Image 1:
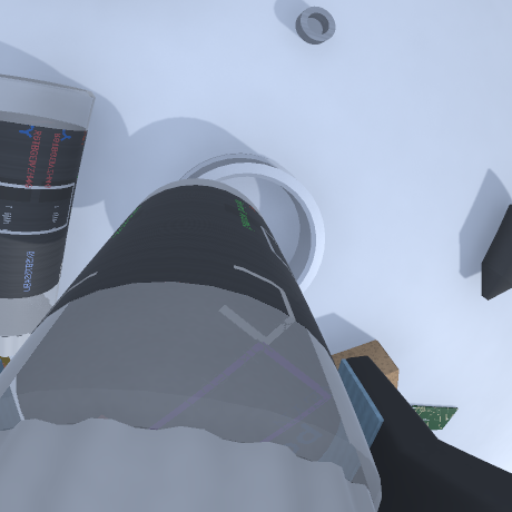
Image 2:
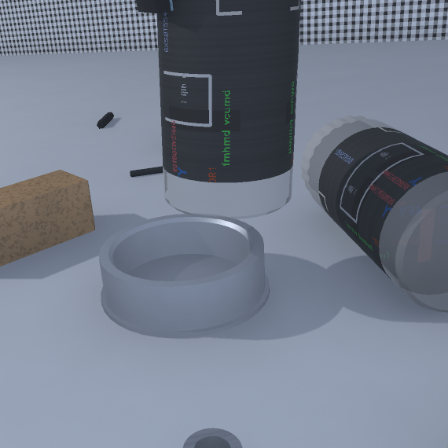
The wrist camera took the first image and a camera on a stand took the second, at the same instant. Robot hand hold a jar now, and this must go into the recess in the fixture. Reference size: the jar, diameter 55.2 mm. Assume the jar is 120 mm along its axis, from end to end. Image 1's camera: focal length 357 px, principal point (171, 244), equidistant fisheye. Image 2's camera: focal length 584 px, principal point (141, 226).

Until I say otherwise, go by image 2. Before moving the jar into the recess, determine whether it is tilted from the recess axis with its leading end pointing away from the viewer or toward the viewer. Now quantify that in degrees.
1 degree toward

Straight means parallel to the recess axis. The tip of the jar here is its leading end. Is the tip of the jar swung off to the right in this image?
No.

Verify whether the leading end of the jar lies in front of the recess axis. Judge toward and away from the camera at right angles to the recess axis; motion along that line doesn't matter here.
no

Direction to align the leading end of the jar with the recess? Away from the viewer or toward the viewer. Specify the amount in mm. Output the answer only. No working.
3.0 mm toward

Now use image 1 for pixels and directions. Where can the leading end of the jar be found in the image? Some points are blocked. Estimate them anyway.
(196, 250)

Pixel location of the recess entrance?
(245, 248)

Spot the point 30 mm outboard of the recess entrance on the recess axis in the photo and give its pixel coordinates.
(257, 276)

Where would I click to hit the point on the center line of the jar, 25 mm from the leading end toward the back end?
(193, 278)

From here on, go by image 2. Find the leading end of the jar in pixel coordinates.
(226, 198)

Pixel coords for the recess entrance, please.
(180, 245)

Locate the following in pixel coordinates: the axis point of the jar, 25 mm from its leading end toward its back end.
(227, 142)

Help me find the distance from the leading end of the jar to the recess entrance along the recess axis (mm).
20.2

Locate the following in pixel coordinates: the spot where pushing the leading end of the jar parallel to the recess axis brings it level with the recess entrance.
(229, 239)

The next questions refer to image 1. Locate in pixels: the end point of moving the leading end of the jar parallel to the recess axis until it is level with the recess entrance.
(195, 234)

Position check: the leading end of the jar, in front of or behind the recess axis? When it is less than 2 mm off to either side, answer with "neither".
in front

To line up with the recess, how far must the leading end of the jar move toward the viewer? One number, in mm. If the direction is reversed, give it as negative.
-11.8
